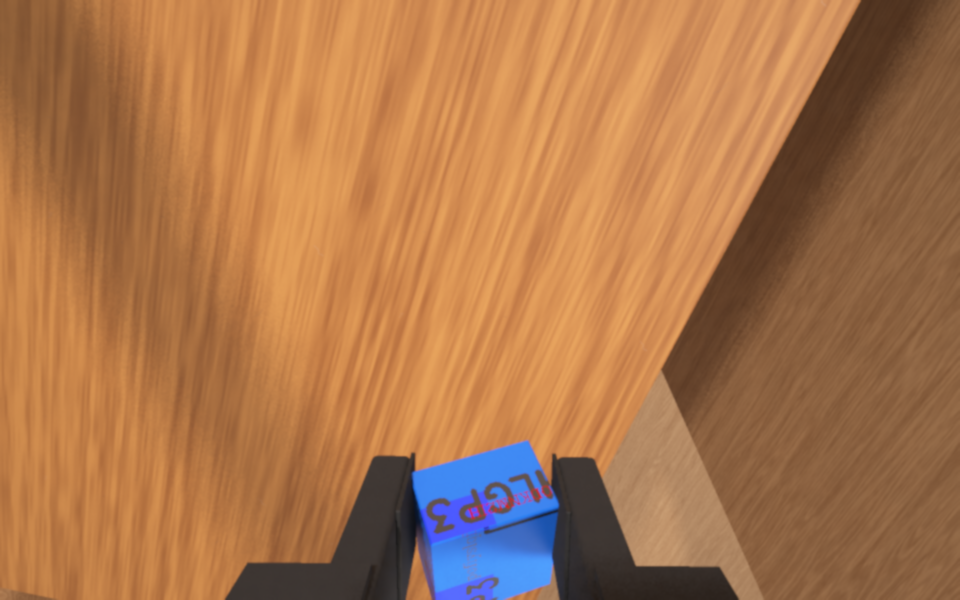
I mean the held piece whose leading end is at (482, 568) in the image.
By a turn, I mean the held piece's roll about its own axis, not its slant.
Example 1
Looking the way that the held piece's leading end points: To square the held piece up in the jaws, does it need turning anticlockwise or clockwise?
clockwise
